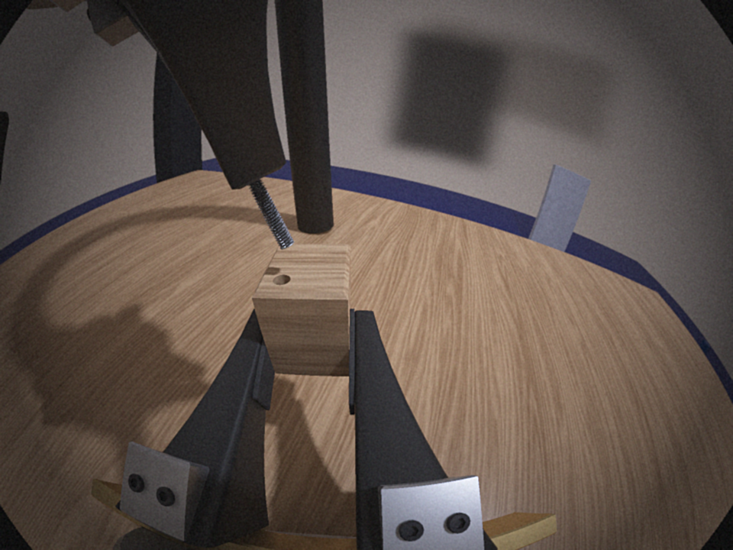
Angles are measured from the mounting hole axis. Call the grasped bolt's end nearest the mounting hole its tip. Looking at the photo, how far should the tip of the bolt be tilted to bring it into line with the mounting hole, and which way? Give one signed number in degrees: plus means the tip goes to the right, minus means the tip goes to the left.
-20.3°
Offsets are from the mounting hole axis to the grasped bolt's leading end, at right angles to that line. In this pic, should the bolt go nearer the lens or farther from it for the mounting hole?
Nearer
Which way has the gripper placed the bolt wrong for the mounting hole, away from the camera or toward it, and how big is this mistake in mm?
Away from the camera, 2.2 mm.
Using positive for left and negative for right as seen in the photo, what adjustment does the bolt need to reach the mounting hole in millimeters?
+2.7 mm
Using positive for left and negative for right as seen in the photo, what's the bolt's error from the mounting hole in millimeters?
-2.7 mm
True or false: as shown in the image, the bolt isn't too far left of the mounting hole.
True
